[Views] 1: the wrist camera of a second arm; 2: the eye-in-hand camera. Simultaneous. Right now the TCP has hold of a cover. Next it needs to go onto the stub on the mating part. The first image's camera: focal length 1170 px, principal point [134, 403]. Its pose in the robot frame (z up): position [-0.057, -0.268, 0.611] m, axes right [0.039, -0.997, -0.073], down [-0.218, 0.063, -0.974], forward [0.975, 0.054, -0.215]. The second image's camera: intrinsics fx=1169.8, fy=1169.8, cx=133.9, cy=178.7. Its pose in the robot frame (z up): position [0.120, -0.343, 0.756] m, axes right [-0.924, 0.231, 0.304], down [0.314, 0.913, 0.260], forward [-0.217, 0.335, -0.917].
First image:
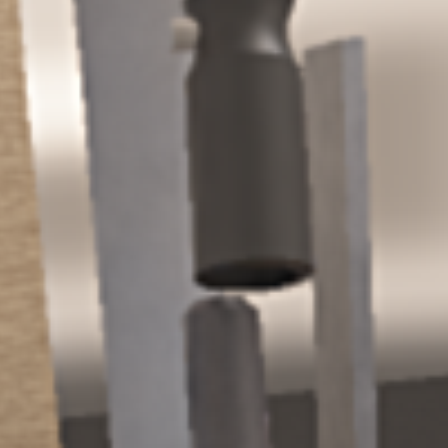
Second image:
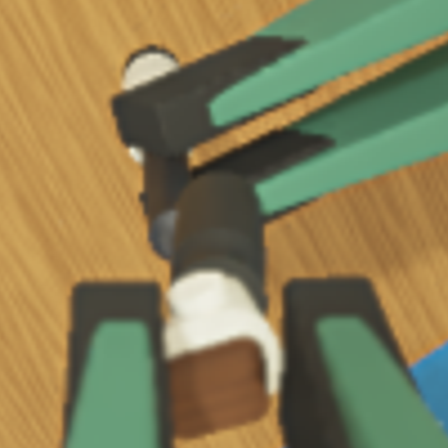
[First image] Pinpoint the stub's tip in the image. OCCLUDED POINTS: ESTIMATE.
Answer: [219, 299]

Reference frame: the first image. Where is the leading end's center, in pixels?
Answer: [253, 278]

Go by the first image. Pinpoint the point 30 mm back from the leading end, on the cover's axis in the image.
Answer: [240, 21]

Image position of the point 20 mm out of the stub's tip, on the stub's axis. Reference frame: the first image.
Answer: [207, 128]

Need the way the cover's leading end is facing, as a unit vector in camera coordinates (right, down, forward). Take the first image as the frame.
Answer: [0.03, 0.98, -0.17]

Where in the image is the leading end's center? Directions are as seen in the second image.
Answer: [219, 211]

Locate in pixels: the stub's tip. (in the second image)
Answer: [177, 241]

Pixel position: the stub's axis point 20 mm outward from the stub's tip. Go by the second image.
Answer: [186, 297]

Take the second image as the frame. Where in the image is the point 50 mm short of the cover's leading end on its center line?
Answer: [215, 372]

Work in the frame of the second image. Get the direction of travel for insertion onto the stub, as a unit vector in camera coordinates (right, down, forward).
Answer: [-0.03, -0.34, 0.94]

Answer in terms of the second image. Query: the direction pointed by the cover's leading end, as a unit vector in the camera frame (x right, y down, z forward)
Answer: [0.08, -0.34, 0.94]

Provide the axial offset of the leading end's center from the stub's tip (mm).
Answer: 0.8 mm

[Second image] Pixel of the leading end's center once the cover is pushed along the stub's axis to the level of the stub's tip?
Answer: [219, 209]

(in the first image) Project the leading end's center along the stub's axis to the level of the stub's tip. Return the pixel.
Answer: [254, 285]

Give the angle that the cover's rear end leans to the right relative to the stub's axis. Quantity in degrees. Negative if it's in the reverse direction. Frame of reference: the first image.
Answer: +1.2

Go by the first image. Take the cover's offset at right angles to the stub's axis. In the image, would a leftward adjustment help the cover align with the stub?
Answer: Yes

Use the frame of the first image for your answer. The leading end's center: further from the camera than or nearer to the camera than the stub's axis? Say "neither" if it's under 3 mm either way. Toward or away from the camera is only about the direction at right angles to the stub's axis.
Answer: Nearer

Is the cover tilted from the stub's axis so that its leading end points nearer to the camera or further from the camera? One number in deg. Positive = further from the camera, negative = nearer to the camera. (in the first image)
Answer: -5.8

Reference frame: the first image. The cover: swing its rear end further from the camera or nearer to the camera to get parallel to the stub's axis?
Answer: Nearer

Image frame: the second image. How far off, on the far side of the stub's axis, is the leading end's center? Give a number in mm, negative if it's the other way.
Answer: -3.9

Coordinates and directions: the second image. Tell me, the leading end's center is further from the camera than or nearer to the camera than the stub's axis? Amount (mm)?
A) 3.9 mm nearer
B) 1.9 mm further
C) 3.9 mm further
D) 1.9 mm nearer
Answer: A
